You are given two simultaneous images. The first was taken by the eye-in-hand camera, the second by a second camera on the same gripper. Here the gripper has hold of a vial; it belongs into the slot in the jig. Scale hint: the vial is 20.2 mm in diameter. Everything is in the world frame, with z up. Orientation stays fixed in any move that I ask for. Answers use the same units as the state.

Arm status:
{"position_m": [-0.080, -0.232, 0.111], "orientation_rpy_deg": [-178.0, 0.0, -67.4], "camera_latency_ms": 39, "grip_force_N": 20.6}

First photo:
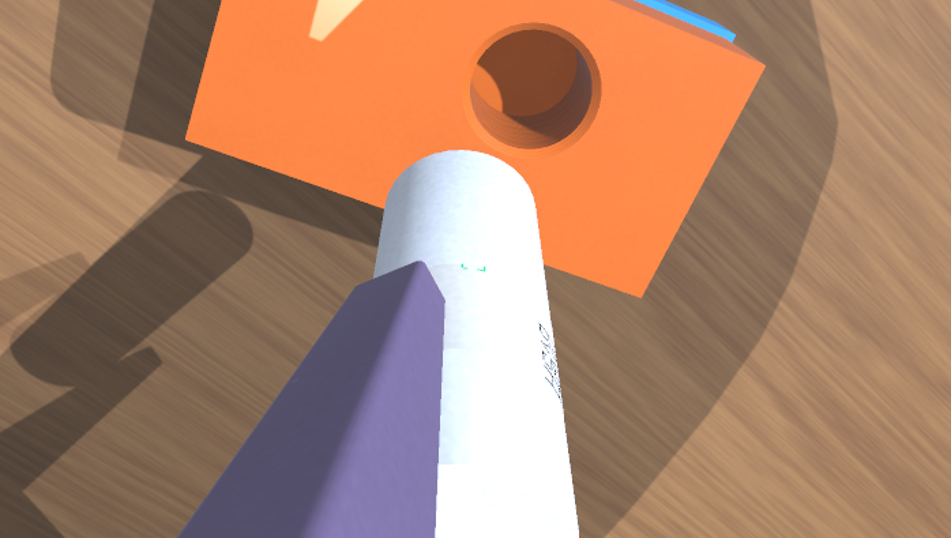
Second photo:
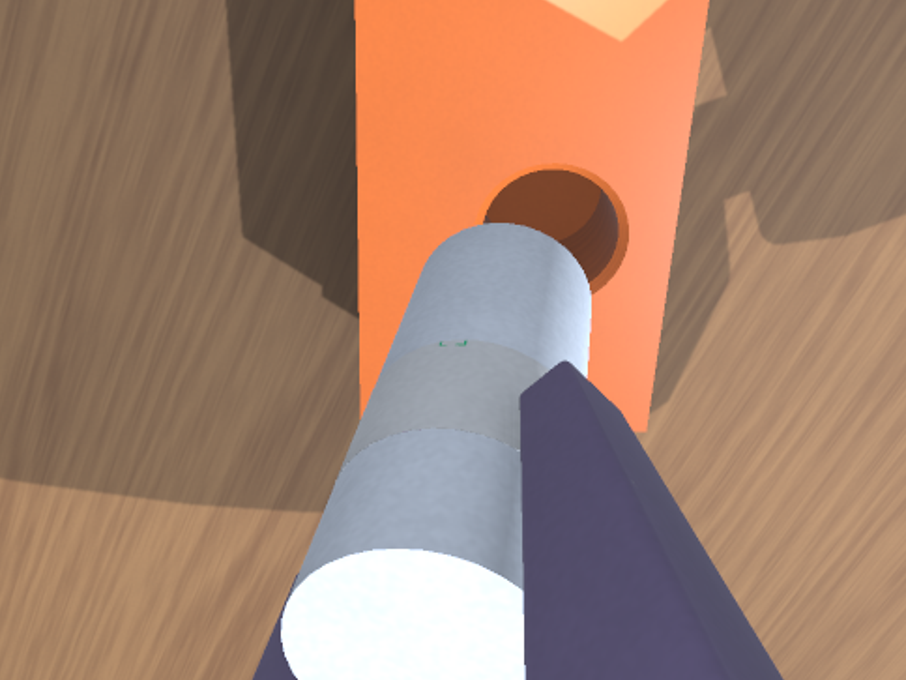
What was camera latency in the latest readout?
39 ms
